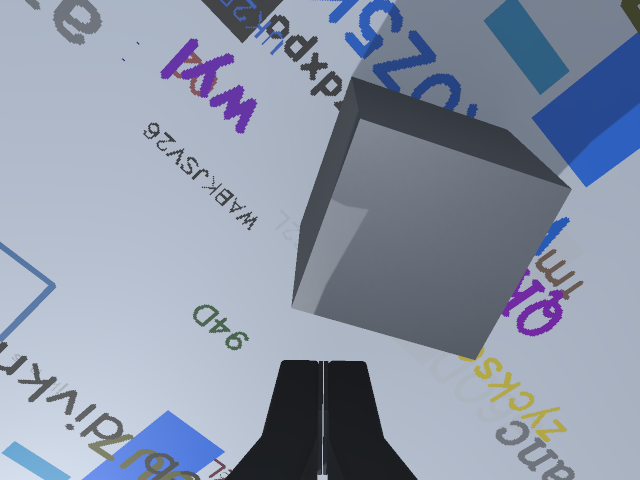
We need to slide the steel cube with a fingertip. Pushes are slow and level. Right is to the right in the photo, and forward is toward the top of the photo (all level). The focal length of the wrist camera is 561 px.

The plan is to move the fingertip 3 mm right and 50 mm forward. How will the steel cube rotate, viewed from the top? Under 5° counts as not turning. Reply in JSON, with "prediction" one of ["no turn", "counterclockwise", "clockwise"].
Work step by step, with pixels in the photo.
The push goes from [323, 391] to [338, 183].
In the photo, it goes mostly up.
The center of mass is at [409, 210]. Projected to the push's height, it's at [407, 202].
The push's line passes left of the center of mass.
Pushing up, left of the center of mass, turns it clockwise.
Answer: {"prediction": "clockwise"}

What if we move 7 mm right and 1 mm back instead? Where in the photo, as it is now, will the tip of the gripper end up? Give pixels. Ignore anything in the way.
[352, 396]
